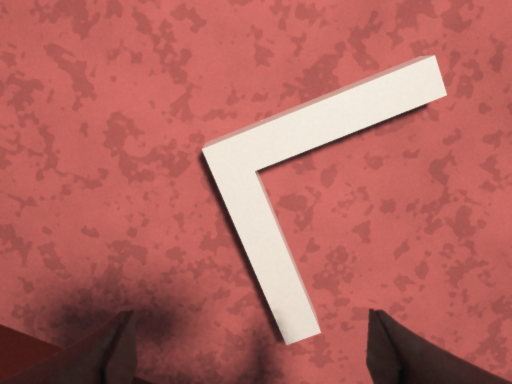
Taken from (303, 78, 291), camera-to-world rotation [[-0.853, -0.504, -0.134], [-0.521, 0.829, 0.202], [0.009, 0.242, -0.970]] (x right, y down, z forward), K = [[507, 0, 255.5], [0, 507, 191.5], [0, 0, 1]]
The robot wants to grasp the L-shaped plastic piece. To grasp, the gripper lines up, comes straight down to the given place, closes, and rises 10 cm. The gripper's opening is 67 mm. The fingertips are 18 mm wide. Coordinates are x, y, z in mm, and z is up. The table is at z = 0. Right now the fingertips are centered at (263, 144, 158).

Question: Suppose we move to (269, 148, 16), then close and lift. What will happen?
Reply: It's held firmly, and lifts cleanly.
